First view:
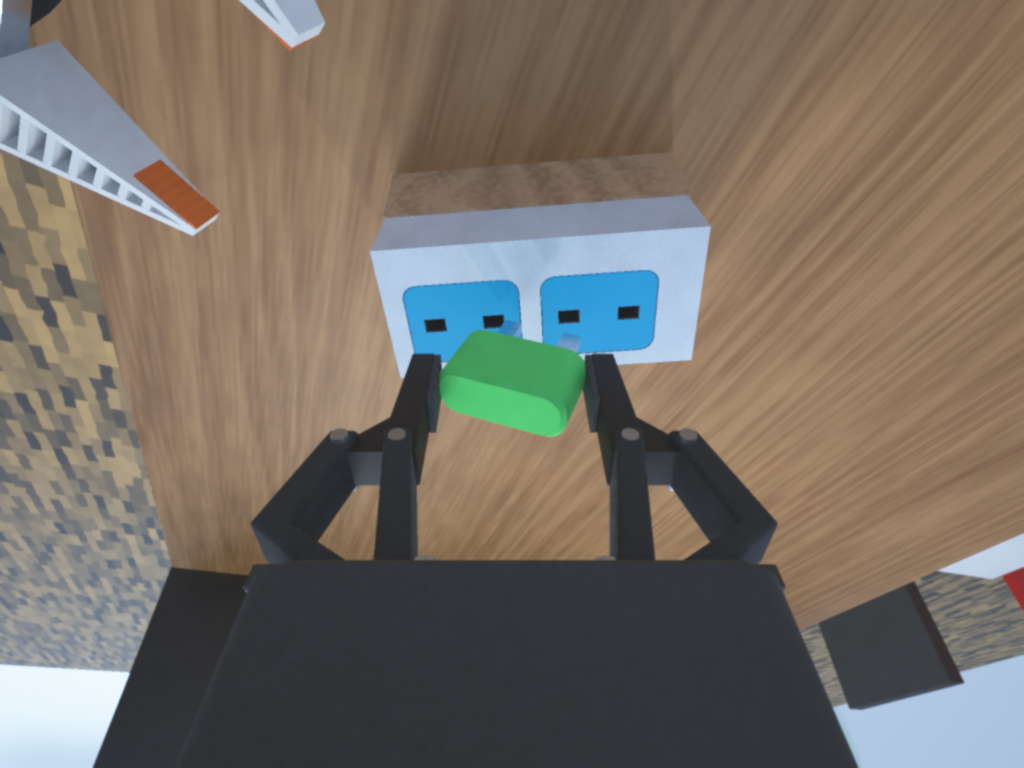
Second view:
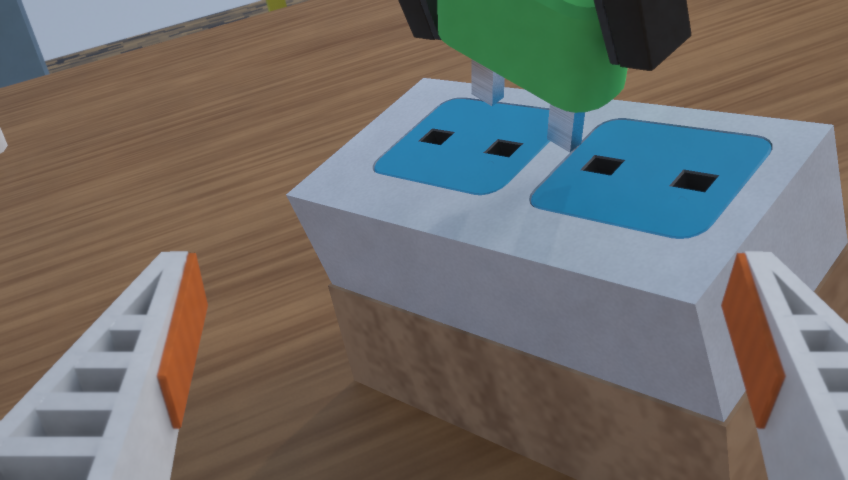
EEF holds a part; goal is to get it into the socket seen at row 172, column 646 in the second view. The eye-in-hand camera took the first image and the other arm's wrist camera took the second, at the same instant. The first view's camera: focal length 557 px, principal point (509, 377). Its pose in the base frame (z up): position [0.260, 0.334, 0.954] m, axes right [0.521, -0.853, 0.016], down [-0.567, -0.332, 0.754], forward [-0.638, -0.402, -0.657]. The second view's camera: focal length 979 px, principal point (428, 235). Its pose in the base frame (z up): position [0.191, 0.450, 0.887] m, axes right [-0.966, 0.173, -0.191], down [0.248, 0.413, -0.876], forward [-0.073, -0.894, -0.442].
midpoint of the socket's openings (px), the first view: (464, 323)
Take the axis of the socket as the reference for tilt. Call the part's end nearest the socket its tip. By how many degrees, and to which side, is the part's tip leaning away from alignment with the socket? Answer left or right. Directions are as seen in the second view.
16.7 degrees, left
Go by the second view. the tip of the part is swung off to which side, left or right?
left
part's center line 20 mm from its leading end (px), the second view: (529, 47)
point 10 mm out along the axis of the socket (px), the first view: (462, 338)
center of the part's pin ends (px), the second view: (524, 119)
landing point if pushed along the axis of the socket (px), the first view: (541, 317)
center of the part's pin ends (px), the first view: (543, 331)
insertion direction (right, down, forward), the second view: [0.33, 0.77, 0.55]
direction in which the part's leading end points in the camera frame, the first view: [0.37, -0.60, 0.71]
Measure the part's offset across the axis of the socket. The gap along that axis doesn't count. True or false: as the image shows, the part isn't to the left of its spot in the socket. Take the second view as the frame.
False
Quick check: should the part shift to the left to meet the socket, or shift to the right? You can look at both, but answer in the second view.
It should shift to the right.
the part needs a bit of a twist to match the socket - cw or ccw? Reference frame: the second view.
ccw
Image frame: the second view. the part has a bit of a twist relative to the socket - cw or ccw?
cw
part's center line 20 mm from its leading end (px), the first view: (523, 364)
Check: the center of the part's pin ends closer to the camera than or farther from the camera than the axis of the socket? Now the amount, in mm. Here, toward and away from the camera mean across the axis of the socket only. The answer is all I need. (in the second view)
20 mm farther
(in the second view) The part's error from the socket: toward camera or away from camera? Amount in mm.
Away from camera, 20 mm.
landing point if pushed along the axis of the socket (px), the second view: (536, 154)
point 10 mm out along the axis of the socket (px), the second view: (636, 132)
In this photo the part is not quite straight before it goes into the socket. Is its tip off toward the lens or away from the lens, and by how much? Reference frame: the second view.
Away from the lens, 14.5°
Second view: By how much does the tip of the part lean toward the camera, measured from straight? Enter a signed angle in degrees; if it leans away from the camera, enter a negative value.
-14.5°
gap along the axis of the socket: 10 mm
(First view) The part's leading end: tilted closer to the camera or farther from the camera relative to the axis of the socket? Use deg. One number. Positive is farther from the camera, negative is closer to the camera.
-3.6
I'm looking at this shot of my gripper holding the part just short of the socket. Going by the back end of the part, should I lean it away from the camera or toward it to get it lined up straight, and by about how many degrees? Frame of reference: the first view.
Toward the camera, 3.6°
